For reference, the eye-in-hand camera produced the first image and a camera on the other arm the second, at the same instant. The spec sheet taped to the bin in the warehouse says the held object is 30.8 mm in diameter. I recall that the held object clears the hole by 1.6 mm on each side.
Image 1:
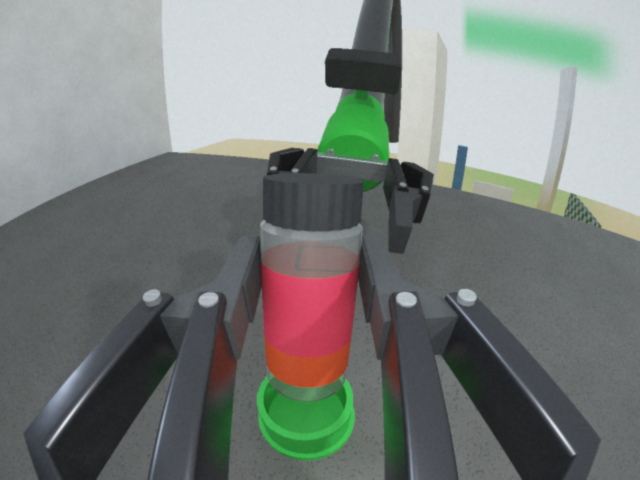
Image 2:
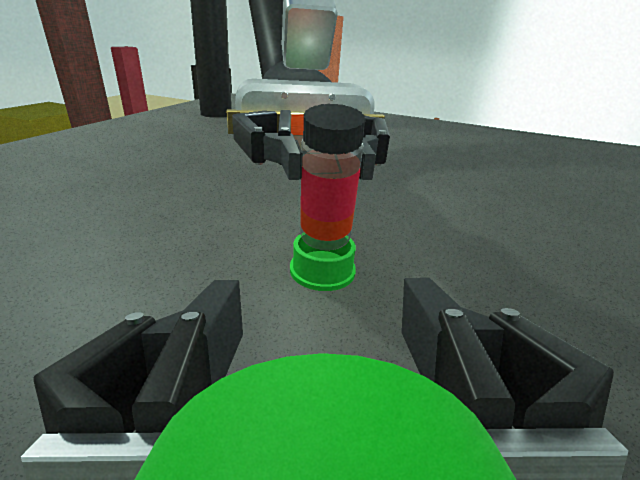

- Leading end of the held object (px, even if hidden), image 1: (306, 375)
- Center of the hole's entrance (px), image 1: (304, 396)
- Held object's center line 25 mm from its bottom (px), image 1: (308, 325)
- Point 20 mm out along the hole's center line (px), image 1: (302, 369)
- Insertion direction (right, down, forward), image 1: [0.00, 0.87, 0.50]
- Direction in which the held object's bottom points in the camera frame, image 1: [-0.05, 0.95, 0.31]
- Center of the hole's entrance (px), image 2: (324, 243)
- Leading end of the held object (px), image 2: (325, 235)
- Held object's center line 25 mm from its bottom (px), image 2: (327, 202)
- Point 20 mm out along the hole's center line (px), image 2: (327, 215)
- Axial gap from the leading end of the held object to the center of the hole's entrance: 9.1 mm
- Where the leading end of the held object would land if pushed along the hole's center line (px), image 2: (324, 247)
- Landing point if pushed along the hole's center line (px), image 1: (307, 387)
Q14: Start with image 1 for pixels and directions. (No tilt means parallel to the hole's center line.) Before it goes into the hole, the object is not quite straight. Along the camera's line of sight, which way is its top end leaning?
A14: Away from the camera
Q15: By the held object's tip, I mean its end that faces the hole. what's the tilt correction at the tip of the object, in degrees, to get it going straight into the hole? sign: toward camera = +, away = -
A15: -11.5°
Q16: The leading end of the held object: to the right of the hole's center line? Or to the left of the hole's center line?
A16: Right
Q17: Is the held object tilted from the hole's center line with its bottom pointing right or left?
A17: Left
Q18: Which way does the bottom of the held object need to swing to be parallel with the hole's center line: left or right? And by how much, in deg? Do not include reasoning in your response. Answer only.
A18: 3.9° right
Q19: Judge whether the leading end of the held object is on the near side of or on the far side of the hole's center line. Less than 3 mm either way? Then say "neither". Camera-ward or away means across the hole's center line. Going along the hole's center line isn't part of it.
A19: Far side
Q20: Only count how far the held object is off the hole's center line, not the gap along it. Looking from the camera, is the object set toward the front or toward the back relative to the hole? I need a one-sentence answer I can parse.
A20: It is set toward the back.
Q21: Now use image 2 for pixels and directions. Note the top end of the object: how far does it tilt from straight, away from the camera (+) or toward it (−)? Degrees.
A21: -12.1°
